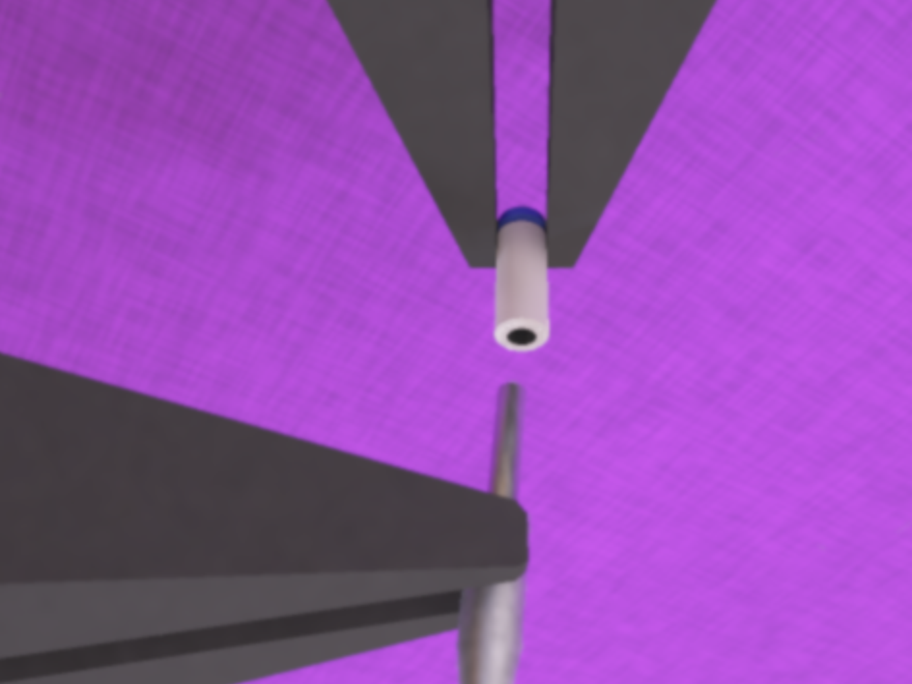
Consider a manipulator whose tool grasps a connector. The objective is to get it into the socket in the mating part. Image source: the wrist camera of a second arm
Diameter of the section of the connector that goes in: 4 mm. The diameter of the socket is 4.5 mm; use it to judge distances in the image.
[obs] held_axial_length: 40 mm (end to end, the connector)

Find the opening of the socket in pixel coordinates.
(521, 336)
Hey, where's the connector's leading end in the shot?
(512, 386)
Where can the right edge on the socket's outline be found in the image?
(537, 336)
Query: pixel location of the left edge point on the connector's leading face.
(502, 386)
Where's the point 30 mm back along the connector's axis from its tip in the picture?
(491, 618)
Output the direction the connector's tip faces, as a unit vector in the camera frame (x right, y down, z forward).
[0.07, -0.77, 0.64]
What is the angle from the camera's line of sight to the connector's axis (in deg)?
59°
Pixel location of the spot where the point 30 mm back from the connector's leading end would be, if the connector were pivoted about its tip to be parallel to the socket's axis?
(510, 617)
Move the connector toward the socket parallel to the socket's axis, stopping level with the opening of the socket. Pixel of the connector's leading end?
(513, 330)
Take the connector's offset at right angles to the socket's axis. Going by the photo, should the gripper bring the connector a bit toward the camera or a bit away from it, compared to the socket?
A bit away from the camera, 1.5 mm.
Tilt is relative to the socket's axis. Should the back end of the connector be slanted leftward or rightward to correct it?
It should be slanted rightward.
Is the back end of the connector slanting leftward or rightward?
It slants leftward.
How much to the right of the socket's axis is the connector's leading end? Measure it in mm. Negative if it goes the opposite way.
-1.2
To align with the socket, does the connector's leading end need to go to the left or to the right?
Right
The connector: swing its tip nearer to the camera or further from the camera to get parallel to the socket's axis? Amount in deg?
Further, 1°
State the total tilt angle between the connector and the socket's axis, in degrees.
4°
